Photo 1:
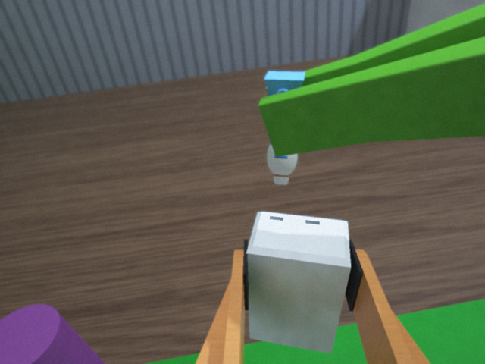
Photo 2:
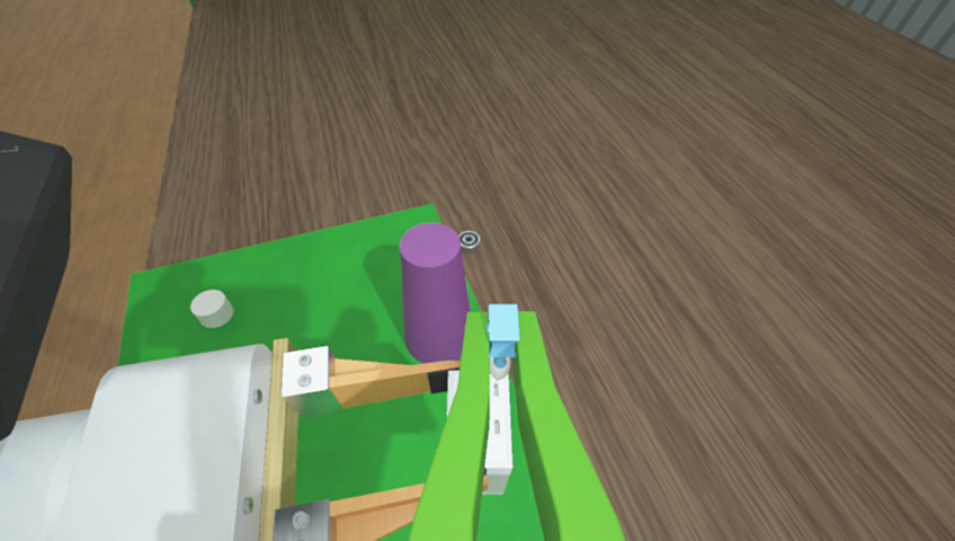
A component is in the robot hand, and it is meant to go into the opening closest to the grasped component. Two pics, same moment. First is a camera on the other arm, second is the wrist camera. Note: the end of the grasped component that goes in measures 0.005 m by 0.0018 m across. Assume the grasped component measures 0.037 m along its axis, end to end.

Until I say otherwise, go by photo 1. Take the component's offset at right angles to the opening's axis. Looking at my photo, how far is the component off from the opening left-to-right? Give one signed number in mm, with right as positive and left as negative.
+1.2 mm

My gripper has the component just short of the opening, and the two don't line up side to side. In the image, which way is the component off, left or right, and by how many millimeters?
Right, 1.2 mm

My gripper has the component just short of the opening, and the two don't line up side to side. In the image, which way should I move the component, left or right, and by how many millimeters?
Left, 1.2 mm
